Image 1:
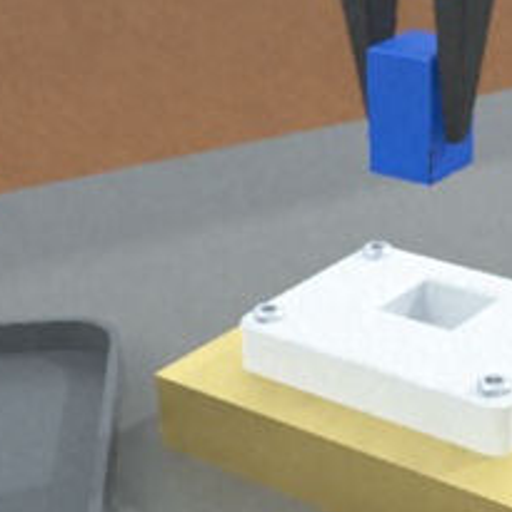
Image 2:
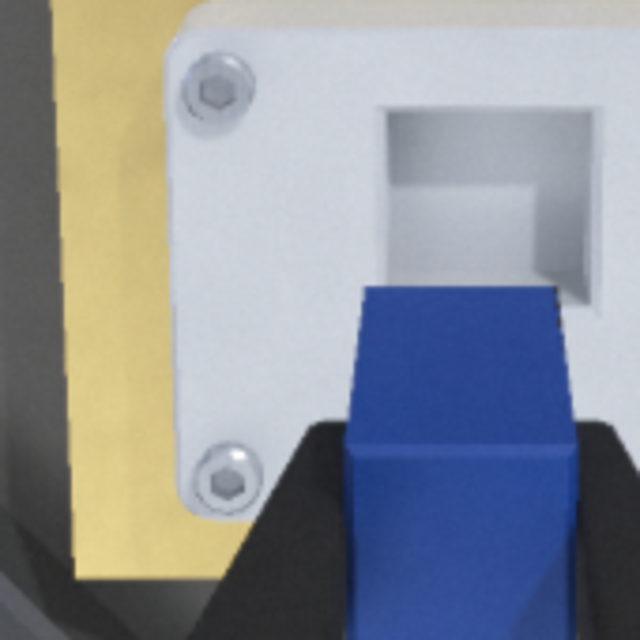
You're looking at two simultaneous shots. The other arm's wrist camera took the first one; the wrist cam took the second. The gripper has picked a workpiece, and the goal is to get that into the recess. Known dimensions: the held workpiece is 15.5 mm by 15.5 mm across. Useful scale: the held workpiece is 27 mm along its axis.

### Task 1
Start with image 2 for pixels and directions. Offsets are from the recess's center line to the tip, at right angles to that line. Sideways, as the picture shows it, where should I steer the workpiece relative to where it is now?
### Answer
Further right
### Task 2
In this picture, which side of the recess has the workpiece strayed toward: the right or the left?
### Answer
It has strayed toward the left.
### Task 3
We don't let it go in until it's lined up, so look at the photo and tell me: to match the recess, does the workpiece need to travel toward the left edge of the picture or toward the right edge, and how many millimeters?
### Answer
Toward the right edge, 2.8 mm
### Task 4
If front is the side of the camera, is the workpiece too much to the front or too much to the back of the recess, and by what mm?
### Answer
Too much to the back, 1.9 mm.
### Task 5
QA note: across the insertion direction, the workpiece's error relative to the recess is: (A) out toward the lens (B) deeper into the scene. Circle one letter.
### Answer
B
